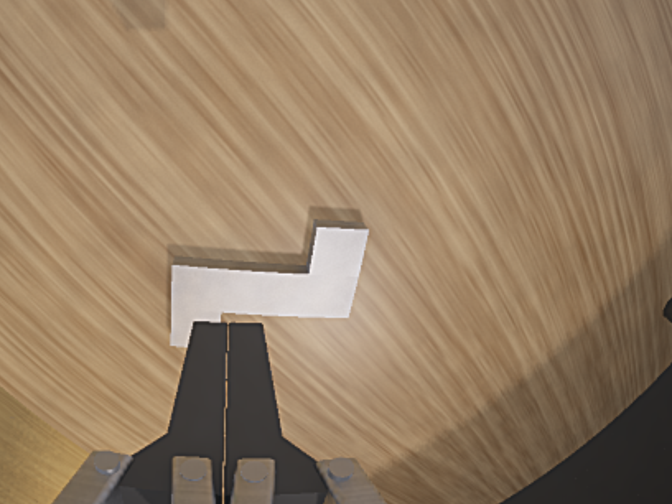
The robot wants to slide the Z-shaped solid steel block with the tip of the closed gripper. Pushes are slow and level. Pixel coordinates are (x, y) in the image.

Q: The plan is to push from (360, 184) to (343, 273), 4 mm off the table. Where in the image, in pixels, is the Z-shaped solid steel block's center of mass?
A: (263, 289)

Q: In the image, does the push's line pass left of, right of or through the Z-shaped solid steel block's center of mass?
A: Right of it

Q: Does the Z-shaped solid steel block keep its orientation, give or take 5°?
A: No
